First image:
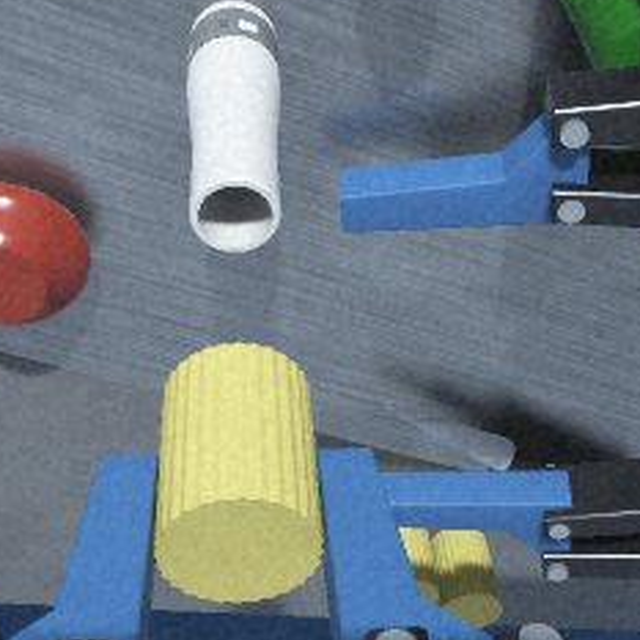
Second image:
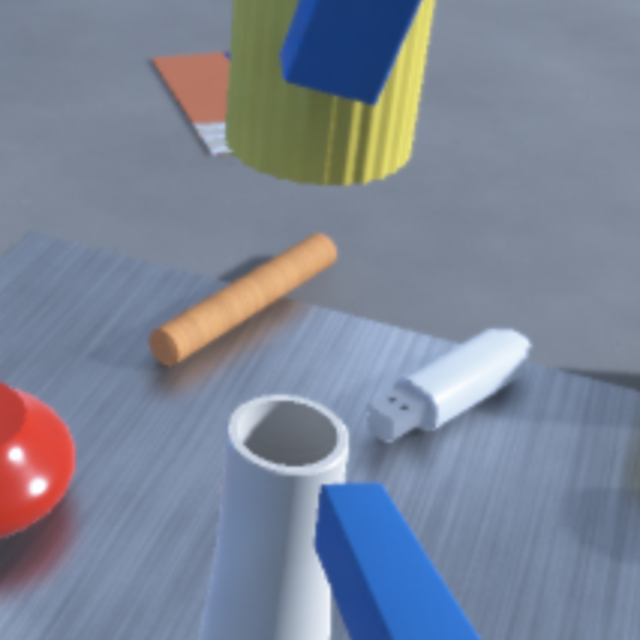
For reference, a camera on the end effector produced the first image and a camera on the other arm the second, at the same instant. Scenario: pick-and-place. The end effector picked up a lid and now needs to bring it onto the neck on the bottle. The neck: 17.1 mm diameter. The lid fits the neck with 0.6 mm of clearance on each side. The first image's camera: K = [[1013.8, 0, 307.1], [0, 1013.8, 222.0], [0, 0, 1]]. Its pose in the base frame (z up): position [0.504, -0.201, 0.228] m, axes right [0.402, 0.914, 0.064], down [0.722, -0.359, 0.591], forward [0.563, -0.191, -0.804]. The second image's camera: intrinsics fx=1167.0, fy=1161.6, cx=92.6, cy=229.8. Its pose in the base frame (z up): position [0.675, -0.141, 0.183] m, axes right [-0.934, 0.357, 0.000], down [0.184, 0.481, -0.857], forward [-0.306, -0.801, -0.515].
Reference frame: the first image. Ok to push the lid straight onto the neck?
Yes. It's lined up and straight, so guide it straight on.
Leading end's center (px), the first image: (237, 396)
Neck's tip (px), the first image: (235, 217)
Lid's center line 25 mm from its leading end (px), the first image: (238, 535)
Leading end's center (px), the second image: (316, 142)
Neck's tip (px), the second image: (287, 432)
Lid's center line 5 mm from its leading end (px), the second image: (320, 104)
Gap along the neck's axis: 45.6 mm
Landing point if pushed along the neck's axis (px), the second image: (284, 431)
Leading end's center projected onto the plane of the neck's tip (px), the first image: (235, 218)
